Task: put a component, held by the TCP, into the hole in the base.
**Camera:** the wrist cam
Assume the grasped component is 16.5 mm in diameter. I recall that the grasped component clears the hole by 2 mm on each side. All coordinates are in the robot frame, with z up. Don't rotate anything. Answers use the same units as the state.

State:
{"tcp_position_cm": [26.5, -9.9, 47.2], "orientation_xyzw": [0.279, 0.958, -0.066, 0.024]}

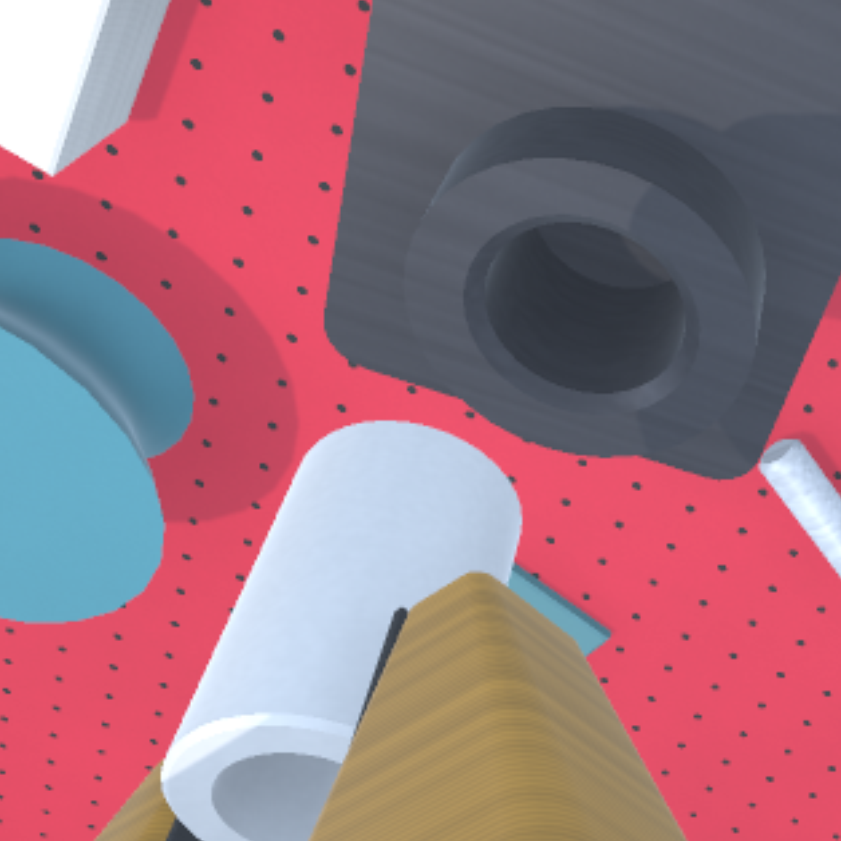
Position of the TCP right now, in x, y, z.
[26.5, -9.9, 47.2]
